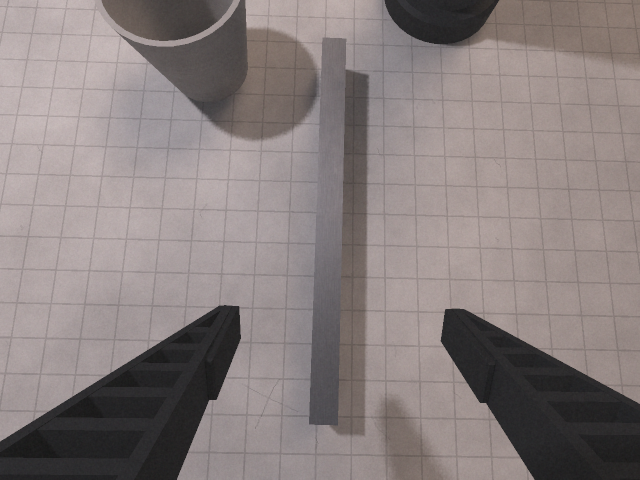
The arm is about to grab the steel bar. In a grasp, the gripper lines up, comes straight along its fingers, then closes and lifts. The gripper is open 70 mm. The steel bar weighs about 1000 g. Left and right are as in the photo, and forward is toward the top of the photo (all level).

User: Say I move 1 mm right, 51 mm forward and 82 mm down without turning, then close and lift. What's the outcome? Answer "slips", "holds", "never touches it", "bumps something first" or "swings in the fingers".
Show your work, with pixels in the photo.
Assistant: Open fingertips: [274, 224] and [387, 226]
Their height above the table: 35 mm
Way in: clear.
Between the pads: nothing. They close 2 mm short of it.
Answer: never touches it
